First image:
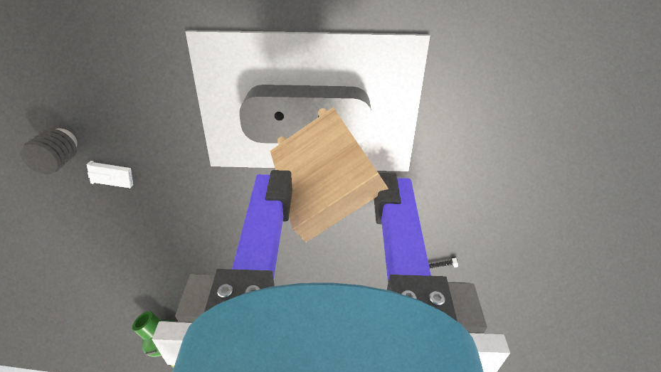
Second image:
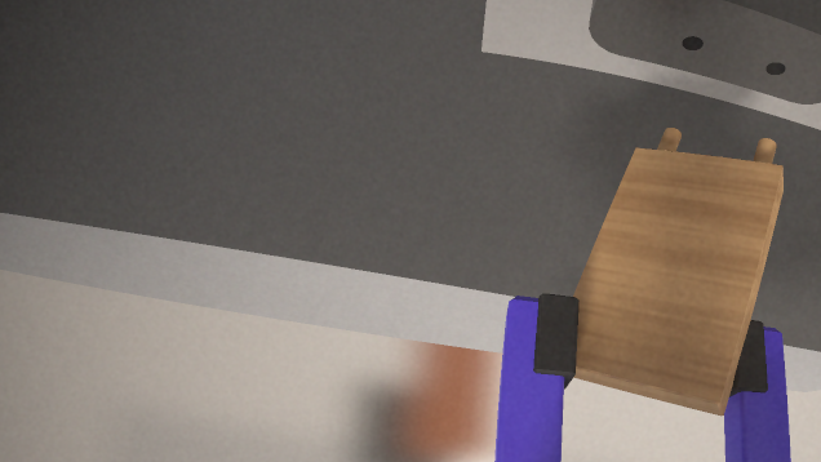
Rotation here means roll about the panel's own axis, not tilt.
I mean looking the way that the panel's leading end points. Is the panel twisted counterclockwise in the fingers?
yes

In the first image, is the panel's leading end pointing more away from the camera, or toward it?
away
